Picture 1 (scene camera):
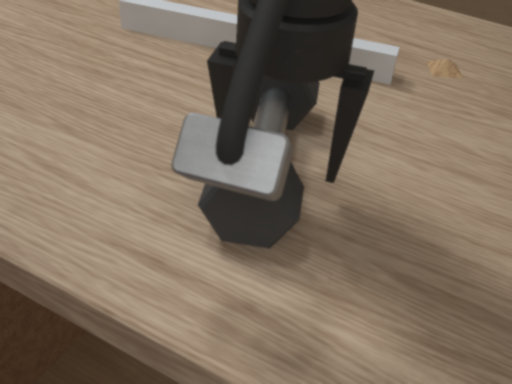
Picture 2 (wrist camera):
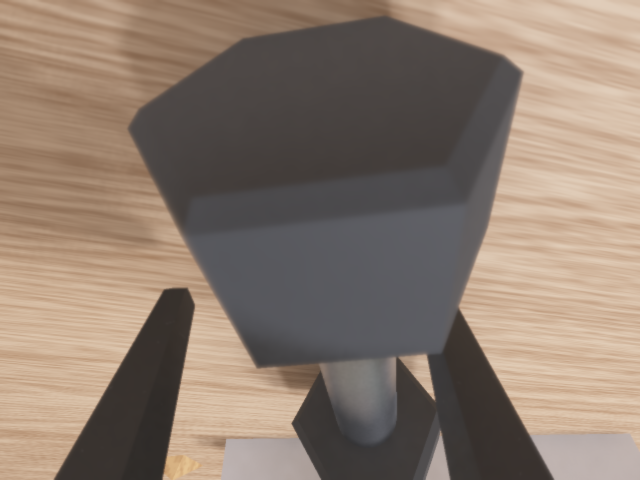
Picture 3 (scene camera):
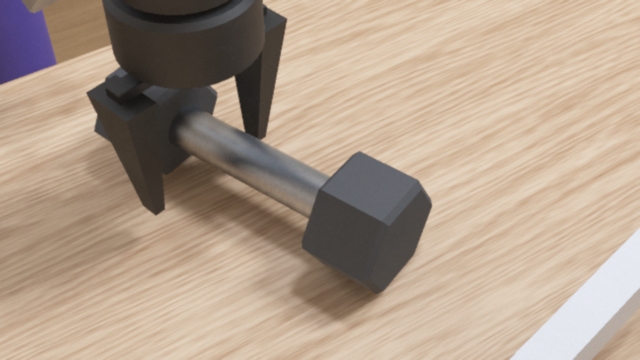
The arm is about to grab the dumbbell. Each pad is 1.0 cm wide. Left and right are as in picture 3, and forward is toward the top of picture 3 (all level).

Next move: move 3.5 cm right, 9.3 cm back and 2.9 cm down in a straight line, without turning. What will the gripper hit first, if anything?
The dumbbell
